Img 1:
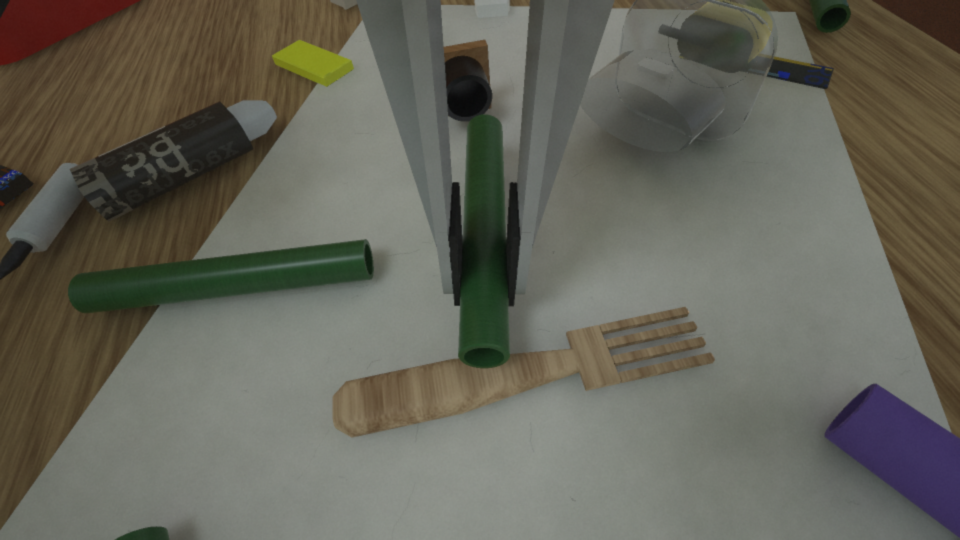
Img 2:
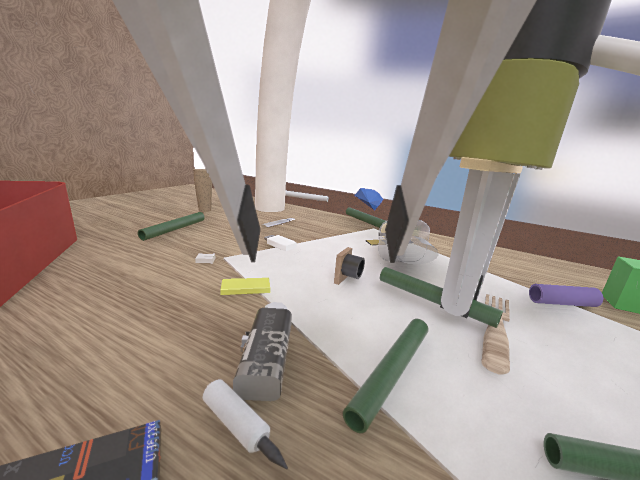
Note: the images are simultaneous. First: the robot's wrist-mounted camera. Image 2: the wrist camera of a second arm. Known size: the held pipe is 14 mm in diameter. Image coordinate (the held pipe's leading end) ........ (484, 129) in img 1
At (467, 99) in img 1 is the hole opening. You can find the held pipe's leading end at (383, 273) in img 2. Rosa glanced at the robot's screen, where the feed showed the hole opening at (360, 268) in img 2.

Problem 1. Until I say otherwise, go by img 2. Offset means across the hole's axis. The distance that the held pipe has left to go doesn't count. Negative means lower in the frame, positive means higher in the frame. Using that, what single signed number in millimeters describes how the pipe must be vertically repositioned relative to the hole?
-0.9 mm
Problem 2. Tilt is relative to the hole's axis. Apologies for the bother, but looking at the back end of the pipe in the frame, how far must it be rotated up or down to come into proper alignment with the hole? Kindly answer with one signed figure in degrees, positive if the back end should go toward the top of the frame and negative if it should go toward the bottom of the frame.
+5°
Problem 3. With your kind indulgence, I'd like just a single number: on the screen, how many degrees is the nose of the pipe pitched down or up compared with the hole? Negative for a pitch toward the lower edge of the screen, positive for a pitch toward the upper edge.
+5°
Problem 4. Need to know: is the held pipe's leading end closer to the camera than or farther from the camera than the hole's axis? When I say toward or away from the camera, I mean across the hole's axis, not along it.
Farther
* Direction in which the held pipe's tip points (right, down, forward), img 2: [-0.75, -0.28, 0.60]
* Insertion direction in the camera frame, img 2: [-0.87, -0.22, 0.43]
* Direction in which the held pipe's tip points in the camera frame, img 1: [0.01, -0.79, 0.61]
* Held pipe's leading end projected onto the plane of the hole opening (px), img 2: (361, 267)
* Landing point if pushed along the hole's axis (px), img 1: (473, 98)
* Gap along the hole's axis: 2.20 cm
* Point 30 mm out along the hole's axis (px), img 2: (391, 277)
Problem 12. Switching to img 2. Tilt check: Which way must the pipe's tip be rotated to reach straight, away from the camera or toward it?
The tip must be rotated 11° toward the camera.
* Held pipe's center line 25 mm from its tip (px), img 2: (408, 283)
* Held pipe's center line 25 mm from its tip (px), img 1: (484, 172)
